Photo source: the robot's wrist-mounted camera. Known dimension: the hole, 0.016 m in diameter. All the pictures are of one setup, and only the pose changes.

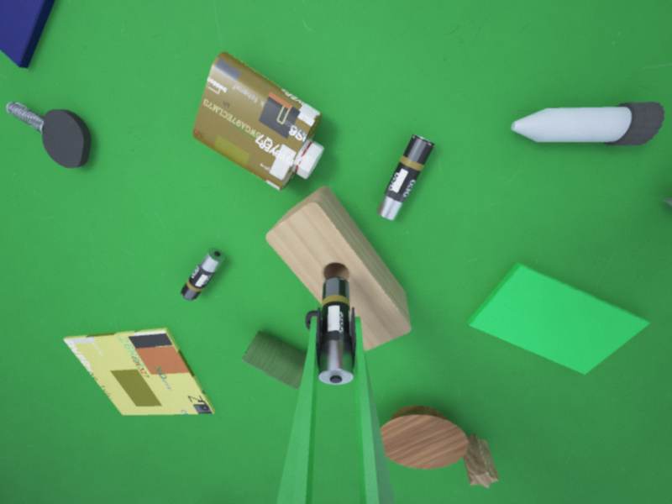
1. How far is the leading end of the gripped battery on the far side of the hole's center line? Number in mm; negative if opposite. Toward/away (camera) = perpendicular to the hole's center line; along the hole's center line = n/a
-5
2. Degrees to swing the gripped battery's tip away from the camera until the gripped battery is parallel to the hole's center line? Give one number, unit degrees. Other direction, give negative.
14

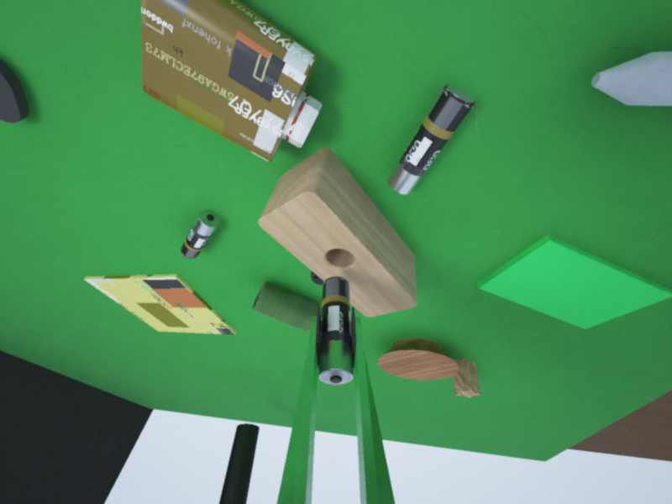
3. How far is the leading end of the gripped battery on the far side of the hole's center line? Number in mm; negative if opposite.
6
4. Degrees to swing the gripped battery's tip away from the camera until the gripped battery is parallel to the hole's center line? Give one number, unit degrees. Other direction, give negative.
-7

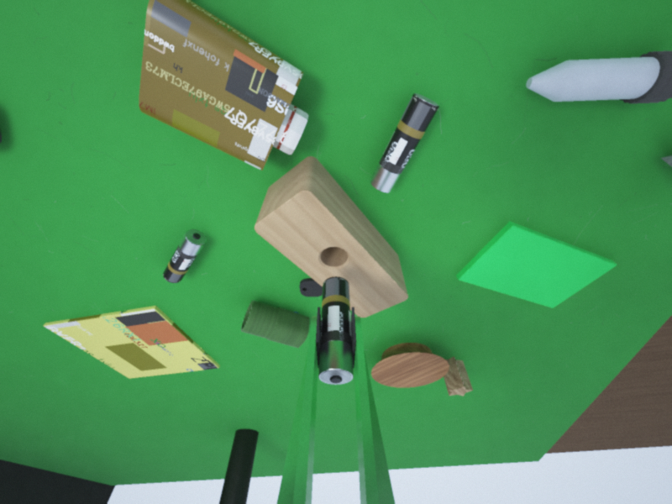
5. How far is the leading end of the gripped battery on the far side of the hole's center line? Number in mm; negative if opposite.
3
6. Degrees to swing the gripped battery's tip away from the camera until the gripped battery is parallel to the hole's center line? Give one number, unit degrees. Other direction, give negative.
0

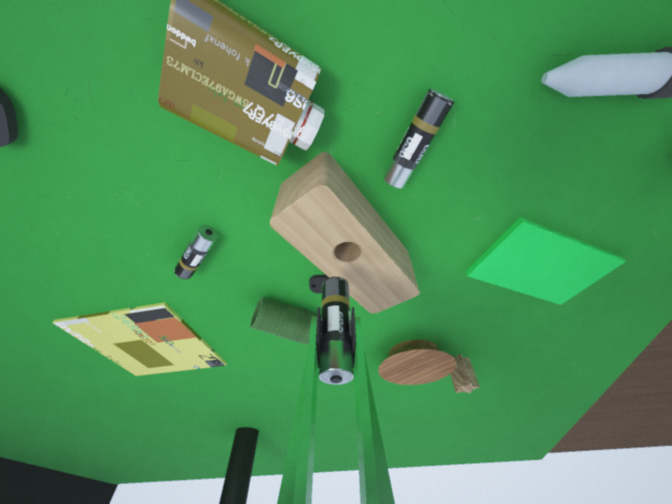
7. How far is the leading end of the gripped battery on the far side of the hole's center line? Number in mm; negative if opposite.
4
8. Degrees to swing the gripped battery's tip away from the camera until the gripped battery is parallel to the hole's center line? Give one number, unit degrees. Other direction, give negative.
0

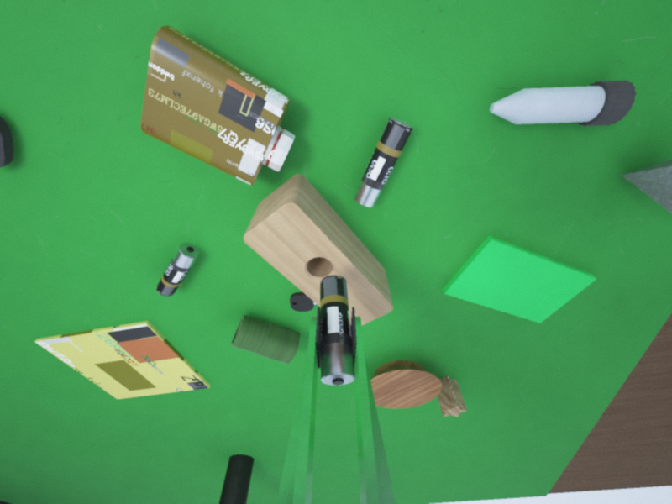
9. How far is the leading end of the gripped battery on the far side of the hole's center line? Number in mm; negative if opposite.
-8
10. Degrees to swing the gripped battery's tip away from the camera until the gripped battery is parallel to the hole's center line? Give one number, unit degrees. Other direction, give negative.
10

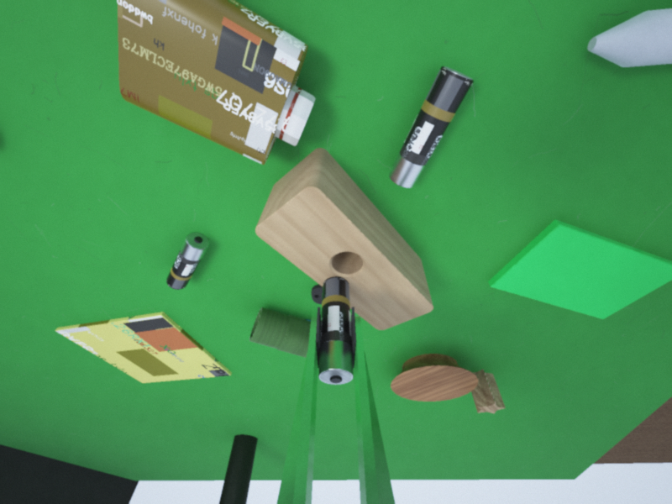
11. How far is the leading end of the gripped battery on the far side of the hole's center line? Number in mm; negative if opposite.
15
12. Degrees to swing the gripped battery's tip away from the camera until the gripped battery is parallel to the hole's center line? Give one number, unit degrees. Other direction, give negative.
0
